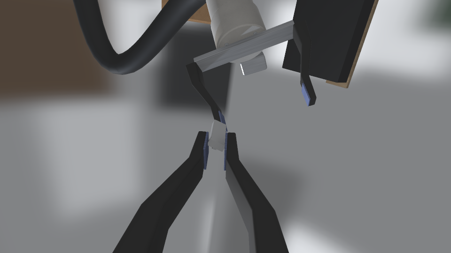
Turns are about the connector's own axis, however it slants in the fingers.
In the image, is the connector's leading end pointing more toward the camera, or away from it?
Away
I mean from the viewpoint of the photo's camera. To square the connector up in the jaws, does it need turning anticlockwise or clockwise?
Anticlockwise
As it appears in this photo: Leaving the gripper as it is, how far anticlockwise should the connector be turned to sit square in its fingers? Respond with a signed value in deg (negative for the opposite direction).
26
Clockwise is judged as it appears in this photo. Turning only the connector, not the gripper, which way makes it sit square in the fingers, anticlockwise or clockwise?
Anticlockwise
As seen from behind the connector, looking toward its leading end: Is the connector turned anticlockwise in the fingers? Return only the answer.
No
